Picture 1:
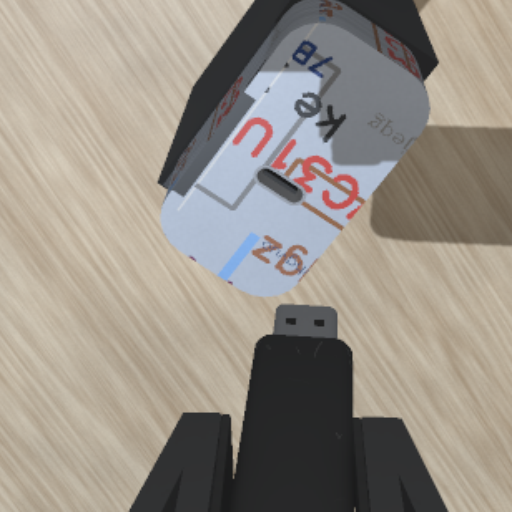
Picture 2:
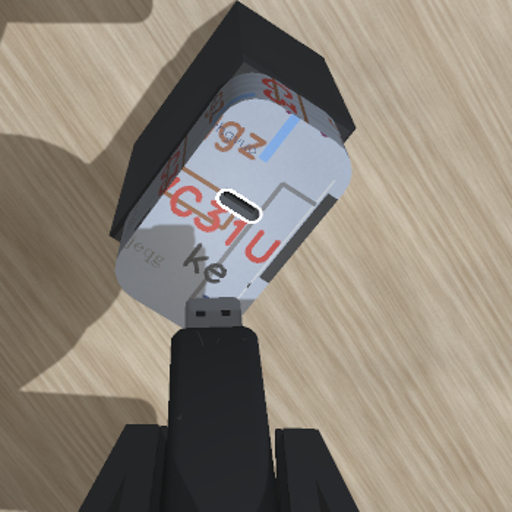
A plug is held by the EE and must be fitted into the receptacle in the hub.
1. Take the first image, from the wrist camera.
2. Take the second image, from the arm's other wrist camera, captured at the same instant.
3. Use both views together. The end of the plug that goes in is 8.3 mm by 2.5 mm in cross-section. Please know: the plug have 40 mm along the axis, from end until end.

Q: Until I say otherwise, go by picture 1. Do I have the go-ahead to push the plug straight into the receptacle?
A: Not yet. Tilt the plug's back end 2° right, pivoting on its tip. Twist it 36° clockwise, as seen from its back end. Shift the plug 5 mm left and 1 mm to the near side. Then slide it straight in.
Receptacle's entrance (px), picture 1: (279, 185)
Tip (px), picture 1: (306, 312)
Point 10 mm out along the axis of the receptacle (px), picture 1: (276, 222)
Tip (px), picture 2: (212, 303)
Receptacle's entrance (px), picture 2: (239, 206)
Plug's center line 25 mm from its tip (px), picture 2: (220, 472)
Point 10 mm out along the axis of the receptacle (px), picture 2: (241, 238)
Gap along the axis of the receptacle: 27 mm
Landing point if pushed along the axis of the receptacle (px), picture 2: (214, 200)
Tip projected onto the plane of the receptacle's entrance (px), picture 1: (308, 192)
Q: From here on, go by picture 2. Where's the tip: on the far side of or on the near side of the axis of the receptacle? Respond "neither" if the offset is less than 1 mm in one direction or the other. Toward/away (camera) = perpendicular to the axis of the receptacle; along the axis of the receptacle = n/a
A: Near side
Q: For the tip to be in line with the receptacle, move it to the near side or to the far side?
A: Far side
